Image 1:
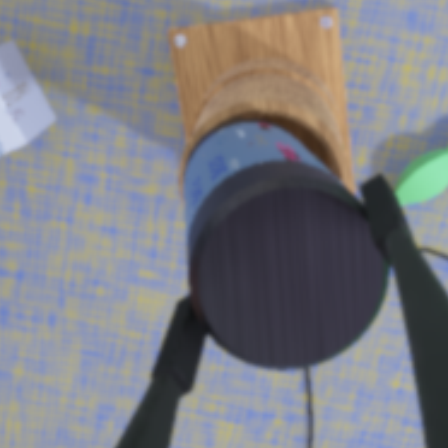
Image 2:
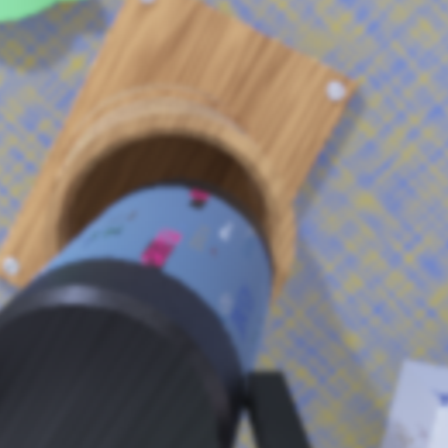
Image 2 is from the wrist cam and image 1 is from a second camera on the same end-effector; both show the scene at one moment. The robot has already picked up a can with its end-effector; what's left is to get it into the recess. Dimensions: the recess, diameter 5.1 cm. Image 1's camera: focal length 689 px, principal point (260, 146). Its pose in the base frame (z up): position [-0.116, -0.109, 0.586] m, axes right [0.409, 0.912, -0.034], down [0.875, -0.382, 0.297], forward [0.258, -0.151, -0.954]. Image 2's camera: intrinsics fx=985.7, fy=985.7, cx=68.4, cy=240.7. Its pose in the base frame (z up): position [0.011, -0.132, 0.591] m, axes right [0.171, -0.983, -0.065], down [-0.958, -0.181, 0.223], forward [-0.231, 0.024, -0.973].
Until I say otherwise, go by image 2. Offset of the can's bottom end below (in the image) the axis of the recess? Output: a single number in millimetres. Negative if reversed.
6

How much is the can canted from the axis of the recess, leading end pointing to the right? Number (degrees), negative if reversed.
11

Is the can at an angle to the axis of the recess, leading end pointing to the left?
No

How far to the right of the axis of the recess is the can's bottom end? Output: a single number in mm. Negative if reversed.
3

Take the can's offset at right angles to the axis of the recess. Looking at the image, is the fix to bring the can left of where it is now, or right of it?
The fix is to bring it left.

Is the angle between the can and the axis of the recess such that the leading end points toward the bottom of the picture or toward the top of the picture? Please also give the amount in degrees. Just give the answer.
Up, 1°
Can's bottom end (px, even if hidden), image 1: (246, 179)
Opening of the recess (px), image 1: (264, 183)
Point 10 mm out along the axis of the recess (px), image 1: (263, 193)
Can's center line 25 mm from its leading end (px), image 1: (254, 196)
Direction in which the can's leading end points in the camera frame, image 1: [-0.12, -0.17, 0.98]
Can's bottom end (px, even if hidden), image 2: (182, 267)
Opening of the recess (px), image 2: (168, 238)
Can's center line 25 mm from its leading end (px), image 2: (164, 296)
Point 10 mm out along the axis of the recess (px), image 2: (169, 248)
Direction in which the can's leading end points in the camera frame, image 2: [0.26, -0.23, 0.94]
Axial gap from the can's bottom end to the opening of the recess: 4 mm
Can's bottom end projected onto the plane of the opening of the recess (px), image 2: (181, 262)
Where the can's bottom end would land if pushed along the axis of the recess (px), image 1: (246, 175)
